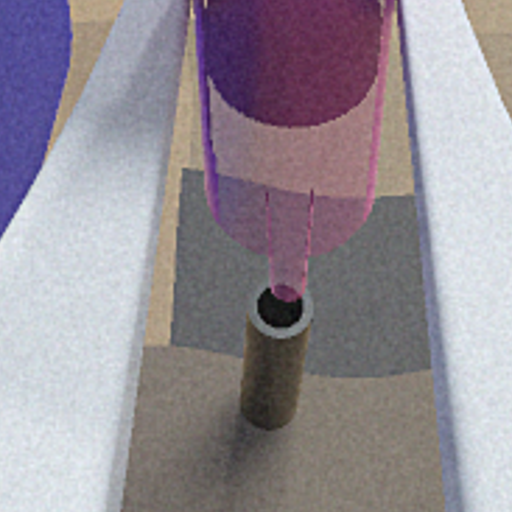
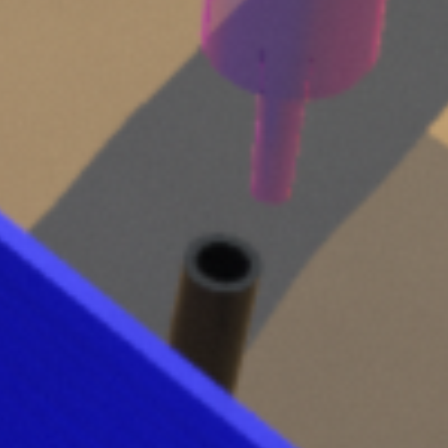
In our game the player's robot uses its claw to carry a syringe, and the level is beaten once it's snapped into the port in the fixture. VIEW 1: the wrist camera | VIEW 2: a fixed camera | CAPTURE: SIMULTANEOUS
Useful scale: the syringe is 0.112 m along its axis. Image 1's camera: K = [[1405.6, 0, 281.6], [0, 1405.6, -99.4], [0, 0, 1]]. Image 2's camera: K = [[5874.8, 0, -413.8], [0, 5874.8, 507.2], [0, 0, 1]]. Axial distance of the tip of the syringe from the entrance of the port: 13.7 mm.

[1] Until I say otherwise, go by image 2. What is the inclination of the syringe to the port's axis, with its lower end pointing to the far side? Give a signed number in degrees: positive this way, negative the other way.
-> +1
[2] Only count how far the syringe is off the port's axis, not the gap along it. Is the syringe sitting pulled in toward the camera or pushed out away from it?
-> Pulled in toward the camera, 1.5 mm.
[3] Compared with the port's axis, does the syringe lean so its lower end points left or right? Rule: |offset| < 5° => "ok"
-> ok
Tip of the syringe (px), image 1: (288, 285)
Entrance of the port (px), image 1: (280, 306)
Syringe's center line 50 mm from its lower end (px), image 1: (293, 23)
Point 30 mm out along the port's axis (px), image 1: (294, 189)
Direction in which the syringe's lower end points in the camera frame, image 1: [-0.01, 0.68, 0.73]
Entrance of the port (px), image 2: (222, 262)
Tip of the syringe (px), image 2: (270, 190)
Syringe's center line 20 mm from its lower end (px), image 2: (287, 55)
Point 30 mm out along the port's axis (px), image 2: (264, 63)
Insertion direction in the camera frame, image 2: [-0.06, 0.65, 0.76]
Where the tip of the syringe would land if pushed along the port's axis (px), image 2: (251, 279)
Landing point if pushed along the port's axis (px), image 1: (281, 333)
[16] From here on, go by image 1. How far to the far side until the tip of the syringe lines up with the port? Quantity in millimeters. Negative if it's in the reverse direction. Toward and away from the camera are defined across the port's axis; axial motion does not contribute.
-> +3.6
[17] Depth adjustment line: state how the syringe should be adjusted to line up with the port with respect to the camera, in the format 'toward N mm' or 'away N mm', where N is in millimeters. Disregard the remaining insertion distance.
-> away 3.6 mm
